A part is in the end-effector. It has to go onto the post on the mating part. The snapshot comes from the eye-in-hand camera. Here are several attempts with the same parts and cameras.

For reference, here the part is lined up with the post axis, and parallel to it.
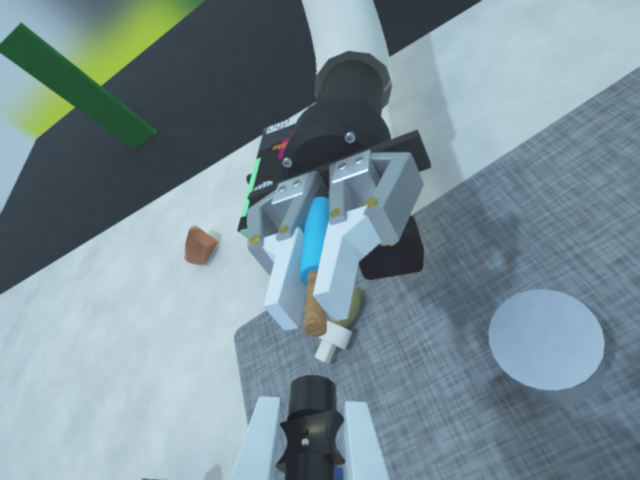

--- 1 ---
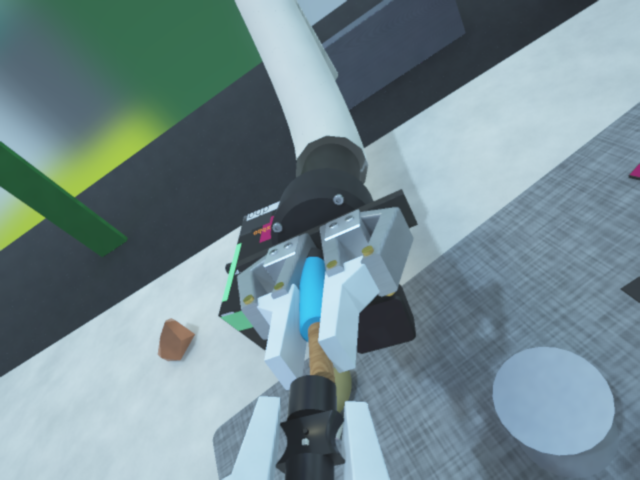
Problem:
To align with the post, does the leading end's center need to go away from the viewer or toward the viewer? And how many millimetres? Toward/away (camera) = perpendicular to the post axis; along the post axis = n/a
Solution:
away, 3.2 mm
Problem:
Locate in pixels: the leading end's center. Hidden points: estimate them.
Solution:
(313, 387)
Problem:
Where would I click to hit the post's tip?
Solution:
(322, 380)
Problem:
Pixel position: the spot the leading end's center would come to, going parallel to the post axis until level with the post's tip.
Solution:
(312, 373)

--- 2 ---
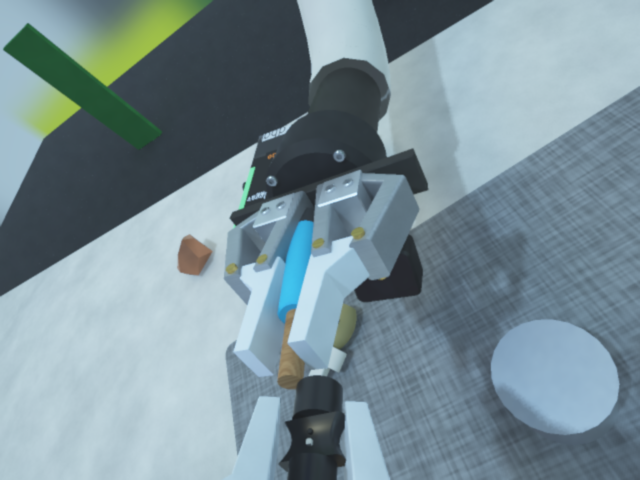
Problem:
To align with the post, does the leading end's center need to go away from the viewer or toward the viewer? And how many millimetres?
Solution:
toward, 1.1 mm
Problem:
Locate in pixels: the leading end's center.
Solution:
(319, 388)
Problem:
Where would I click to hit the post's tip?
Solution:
(290, 382)
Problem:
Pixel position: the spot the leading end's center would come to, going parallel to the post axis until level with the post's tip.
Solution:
(319, 386)

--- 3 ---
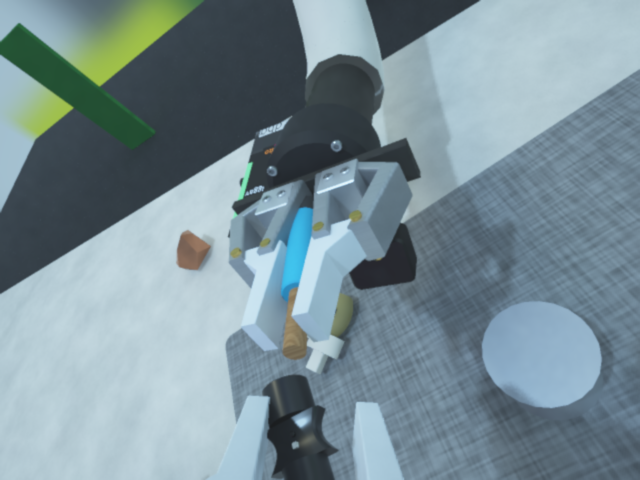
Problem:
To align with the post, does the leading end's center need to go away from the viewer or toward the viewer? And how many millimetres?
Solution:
away, 1.0 mm
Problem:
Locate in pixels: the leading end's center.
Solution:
(284, 386)
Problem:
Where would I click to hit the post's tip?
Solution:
(294, 352)
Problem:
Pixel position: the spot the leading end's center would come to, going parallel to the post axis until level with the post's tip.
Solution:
(288, 350)

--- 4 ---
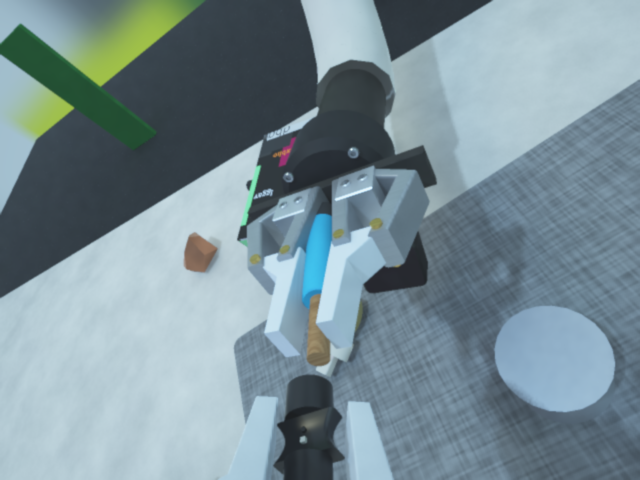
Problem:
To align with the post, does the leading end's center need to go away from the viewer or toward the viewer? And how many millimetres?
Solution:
away, 2.1 mm
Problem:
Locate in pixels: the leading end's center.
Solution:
(309, 388)
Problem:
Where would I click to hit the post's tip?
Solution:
(318, 359)
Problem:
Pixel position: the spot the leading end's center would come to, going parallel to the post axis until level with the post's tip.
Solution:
(311, 355)

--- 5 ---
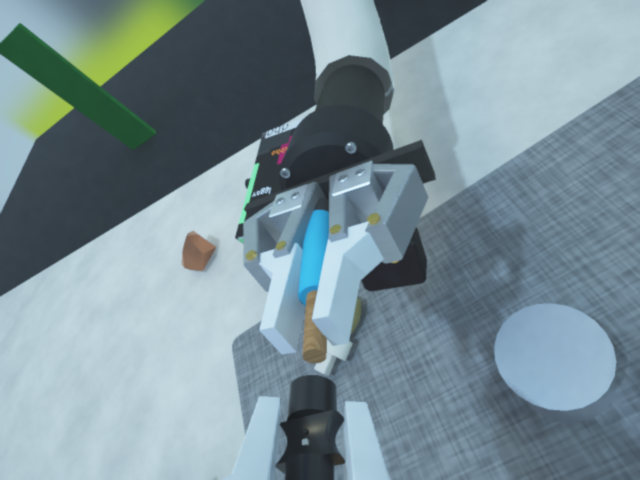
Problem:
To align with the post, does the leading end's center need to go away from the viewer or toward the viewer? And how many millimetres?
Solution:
0.0 mm
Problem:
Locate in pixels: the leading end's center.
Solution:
(313, 387)
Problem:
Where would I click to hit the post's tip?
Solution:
(314, 356)
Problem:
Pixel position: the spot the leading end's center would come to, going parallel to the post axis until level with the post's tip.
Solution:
(314, 356)

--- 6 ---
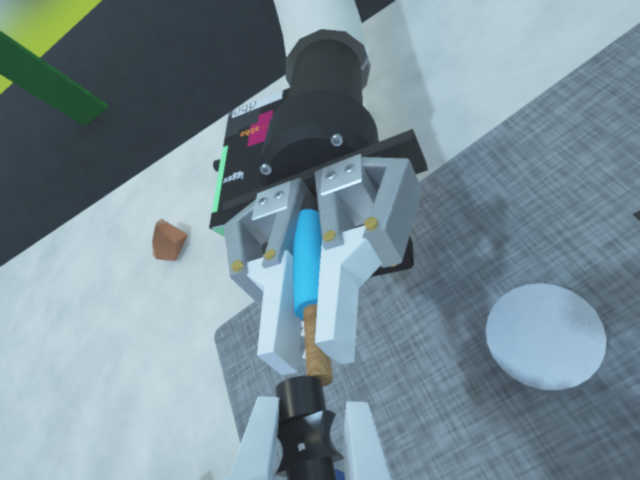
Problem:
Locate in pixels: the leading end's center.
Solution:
(298, 385)
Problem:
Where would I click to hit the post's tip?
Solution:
(320, 380)
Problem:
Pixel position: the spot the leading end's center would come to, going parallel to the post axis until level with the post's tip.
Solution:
(298, 382)
